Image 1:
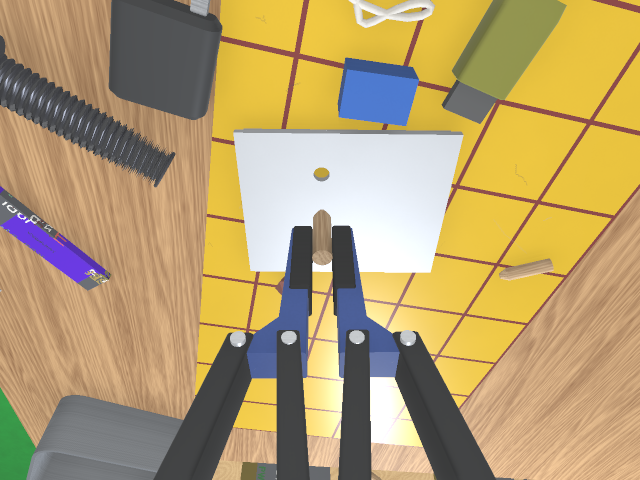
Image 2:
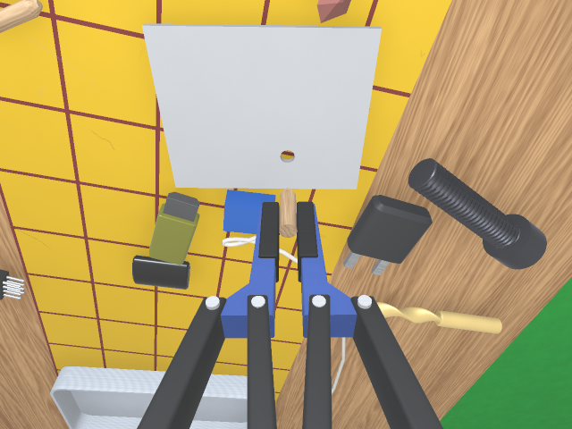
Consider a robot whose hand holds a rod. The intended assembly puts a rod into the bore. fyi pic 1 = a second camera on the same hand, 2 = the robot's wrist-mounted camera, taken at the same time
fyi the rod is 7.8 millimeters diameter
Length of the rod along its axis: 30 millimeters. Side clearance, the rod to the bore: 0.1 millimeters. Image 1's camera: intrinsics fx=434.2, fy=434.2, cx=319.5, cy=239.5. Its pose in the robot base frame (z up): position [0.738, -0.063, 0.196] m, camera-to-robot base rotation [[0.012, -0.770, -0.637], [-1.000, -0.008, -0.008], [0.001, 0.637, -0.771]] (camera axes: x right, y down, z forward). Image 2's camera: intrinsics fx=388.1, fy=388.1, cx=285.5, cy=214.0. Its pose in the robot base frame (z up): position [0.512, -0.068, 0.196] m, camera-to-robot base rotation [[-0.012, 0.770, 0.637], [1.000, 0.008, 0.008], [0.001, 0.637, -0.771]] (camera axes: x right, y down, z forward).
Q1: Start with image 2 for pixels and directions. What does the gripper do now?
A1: It's lined up and straight, so guide it straight in.
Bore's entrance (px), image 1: (321, 174)
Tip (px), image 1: (321, 212)
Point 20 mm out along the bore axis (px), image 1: (321, 197)
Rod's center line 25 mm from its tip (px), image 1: (322, 249)
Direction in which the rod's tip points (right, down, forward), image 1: [0.00, -0.64, 0.77]
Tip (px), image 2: (287, 190)
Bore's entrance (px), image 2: (287, 156)
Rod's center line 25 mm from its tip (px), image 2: (288, 223)
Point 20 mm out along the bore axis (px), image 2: (287, 176)
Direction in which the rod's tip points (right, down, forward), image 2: [0.00, -0.64, 0.77]
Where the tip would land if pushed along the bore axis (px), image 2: (287, 156)
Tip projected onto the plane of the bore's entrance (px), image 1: (321, 174)
